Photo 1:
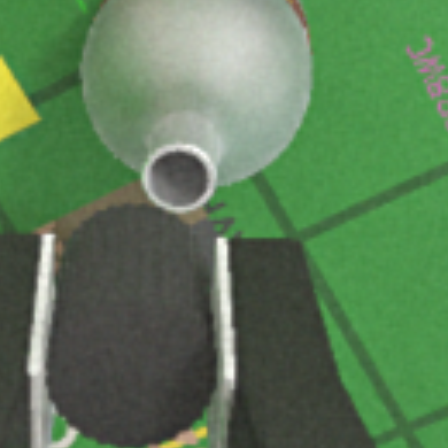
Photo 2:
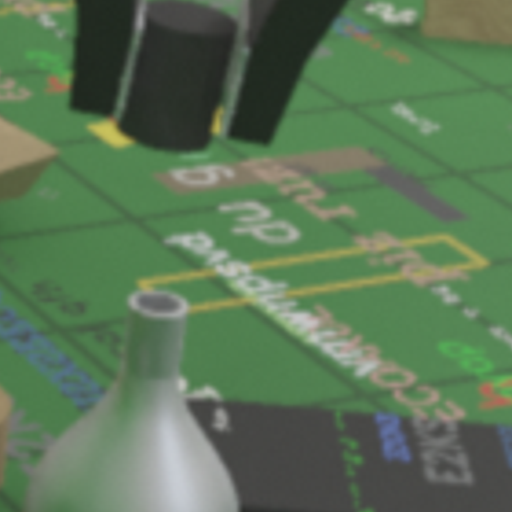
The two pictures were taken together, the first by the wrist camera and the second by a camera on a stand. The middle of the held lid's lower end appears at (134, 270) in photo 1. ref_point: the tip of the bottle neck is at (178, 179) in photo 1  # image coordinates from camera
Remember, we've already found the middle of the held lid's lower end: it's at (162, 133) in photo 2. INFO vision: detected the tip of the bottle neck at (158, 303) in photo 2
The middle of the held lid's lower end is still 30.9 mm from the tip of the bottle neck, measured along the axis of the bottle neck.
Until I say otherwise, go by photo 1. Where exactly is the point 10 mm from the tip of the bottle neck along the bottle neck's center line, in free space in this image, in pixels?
(173, 210)
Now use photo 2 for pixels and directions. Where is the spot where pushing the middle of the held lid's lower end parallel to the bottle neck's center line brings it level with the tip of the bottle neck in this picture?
(141, 295)
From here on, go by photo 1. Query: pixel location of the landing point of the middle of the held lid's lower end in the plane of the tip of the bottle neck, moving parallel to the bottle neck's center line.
(157, 161)
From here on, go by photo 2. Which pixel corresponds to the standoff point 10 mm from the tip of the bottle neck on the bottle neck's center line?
(165, 251)
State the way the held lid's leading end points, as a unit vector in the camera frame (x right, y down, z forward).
[-0.11, 0.89, 0.45]
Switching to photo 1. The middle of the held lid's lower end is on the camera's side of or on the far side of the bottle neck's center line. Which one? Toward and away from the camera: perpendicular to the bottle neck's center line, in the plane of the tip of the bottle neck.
Camera's side
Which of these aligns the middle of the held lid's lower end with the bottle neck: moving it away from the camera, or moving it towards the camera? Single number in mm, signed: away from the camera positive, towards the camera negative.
1.9
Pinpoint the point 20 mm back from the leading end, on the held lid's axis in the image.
(131, 367)
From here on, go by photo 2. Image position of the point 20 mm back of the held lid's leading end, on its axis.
(187, 24)
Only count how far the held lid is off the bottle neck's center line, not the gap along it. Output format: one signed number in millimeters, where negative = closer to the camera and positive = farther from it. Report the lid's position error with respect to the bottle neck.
2.2
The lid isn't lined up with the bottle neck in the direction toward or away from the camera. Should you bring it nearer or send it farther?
Nearer
